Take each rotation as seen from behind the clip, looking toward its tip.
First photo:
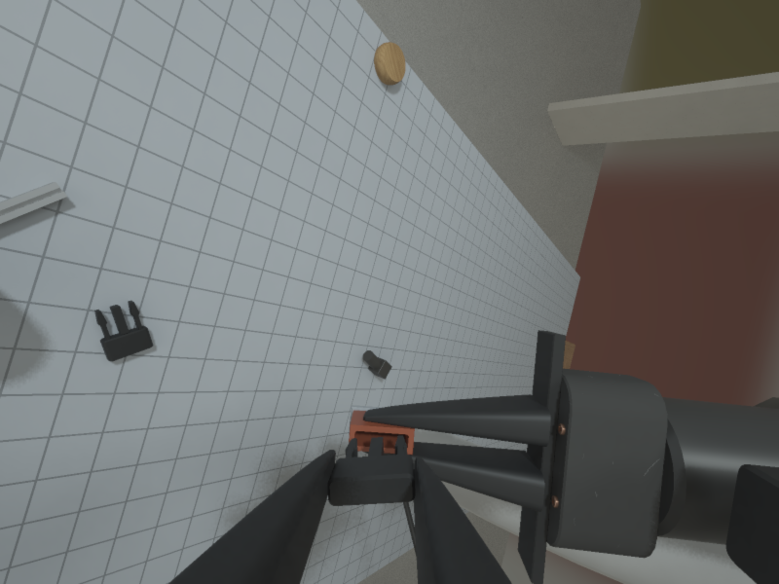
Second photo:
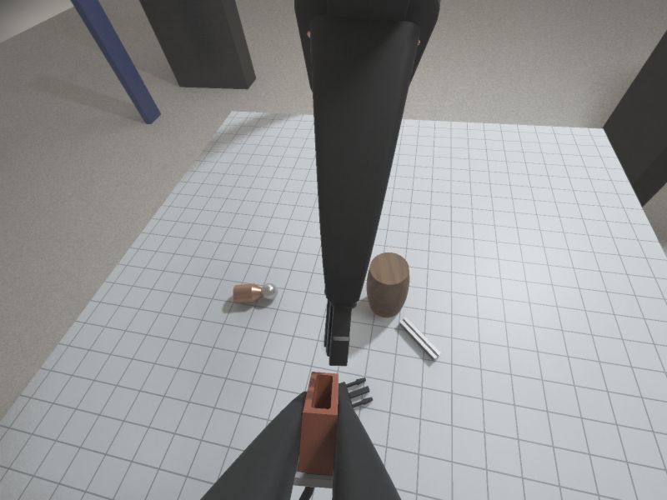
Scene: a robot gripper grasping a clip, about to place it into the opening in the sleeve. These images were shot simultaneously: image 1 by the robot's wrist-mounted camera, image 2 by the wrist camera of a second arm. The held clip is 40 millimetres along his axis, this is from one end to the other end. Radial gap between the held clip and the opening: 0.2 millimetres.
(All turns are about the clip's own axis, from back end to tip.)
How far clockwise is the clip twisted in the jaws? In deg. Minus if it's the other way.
-8
